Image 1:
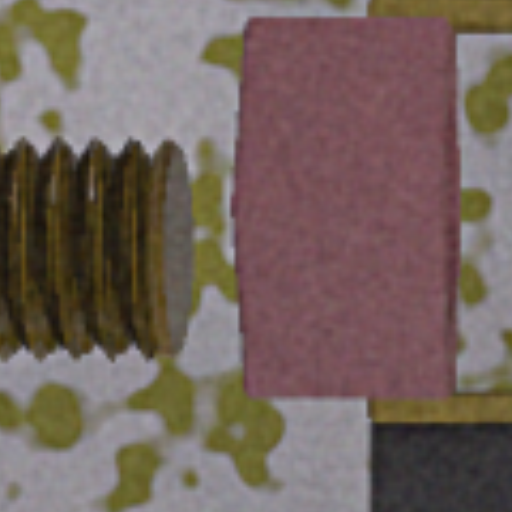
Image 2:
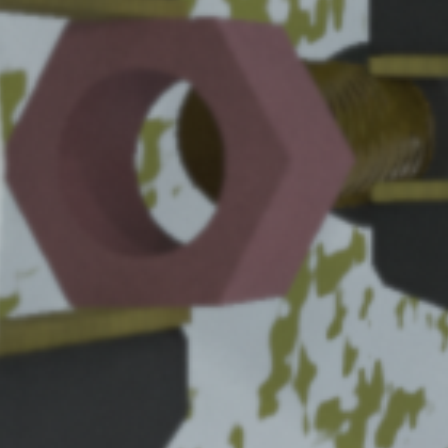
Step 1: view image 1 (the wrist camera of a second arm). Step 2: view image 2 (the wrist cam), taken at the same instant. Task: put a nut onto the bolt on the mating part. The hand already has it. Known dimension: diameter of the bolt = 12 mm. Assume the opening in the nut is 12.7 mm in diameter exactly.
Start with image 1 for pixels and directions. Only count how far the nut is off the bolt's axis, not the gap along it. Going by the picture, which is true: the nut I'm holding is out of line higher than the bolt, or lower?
higher

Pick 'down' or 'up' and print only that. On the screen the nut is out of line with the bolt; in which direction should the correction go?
down
